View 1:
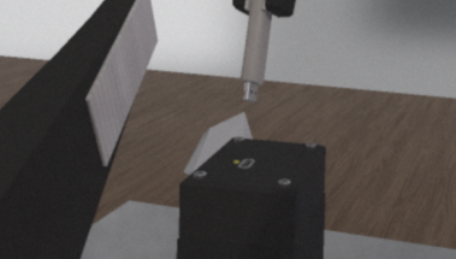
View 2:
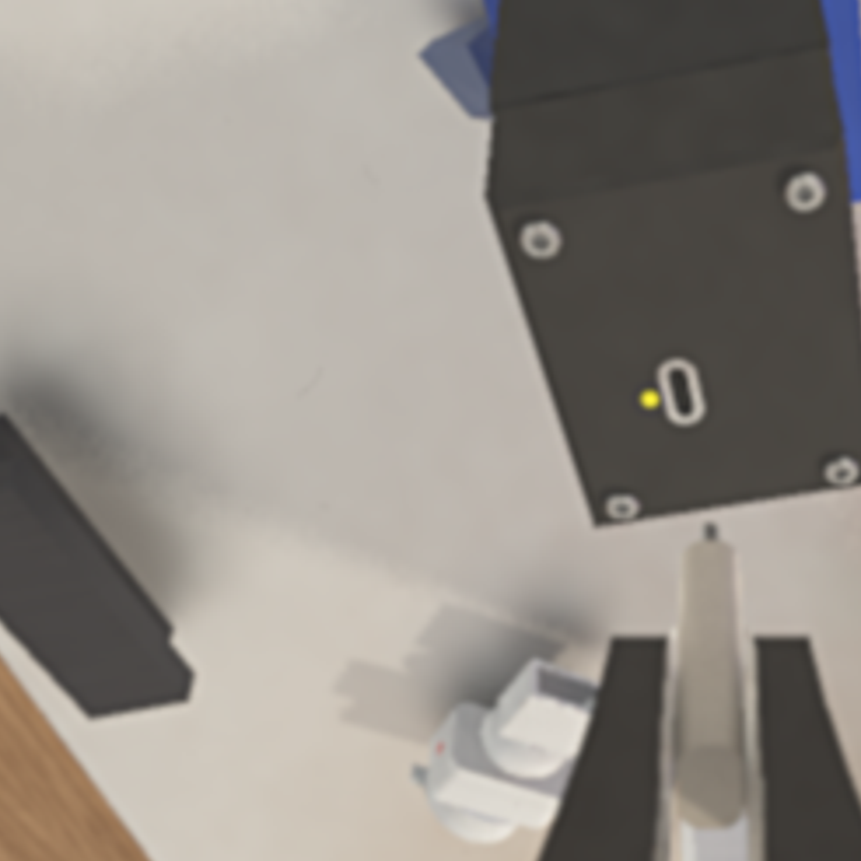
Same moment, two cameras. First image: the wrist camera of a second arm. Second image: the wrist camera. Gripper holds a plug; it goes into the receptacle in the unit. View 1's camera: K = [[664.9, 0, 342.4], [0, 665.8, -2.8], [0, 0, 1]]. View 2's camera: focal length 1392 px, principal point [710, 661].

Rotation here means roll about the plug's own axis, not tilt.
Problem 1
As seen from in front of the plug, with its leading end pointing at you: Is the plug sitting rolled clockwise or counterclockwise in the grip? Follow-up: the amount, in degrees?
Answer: clockwise, 2 degrees
